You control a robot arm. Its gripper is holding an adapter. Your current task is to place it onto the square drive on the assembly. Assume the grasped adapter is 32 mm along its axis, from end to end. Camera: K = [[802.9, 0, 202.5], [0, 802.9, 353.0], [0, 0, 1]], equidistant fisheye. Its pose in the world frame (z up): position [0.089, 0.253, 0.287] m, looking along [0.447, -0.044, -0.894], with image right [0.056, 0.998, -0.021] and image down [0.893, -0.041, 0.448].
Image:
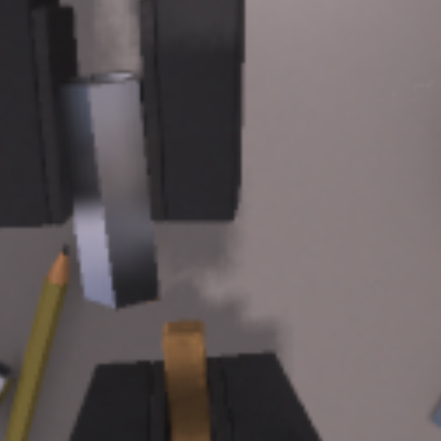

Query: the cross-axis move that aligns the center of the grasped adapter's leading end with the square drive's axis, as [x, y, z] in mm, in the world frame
[0.0, 7.7, -1.3]
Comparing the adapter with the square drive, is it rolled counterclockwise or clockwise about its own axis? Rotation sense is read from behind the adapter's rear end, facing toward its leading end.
clockwise
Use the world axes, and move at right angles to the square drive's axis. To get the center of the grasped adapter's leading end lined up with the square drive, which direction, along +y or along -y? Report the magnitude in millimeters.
+y, 7.7 mm
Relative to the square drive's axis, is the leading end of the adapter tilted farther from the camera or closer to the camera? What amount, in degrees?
farther, 2°
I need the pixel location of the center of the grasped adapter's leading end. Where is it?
(128, 291)
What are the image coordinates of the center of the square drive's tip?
(183, 327)
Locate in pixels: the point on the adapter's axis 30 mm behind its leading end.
(106, 92)
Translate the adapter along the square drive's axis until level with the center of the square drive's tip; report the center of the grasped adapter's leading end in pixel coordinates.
(133, 332)
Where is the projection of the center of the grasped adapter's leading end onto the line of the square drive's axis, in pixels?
(180, 285)
